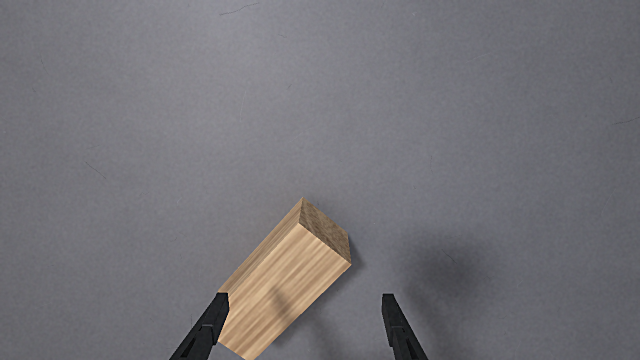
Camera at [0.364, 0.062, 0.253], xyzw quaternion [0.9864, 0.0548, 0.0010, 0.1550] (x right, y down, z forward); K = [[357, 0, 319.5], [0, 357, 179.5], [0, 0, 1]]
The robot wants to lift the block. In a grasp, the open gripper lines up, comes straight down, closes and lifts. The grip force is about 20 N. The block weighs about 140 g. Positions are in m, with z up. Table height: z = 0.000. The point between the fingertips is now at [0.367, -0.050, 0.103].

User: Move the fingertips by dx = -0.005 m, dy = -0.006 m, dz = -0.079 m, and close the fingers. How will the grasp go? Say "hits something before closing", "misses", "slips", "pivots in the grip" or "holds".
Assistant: slips

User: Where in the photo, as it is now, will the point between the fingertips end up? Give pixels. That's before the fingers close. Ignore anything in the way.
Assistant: [303, 238]

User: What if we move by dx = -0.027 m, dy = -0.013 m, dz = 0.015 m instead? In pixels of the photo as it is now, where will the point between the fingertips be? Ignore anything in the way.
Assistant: [242, 339]

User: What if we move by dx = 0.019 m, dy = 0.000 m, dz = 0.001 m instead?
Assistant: [343, 306]

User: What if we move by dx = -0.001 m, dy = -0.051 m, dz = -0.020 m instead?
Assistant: [297, 352]

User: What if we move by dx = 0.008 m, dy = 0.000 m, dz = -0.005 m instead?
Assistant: [320, 296]

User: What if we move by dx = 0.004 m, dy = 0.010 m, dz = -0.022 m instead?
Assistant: [316, 262]

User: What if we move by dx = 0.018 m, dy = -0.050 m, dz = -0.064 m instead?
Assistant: [328, 306]

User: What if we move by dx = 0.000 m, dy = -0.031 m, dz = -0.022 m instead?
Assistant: [302, 321]
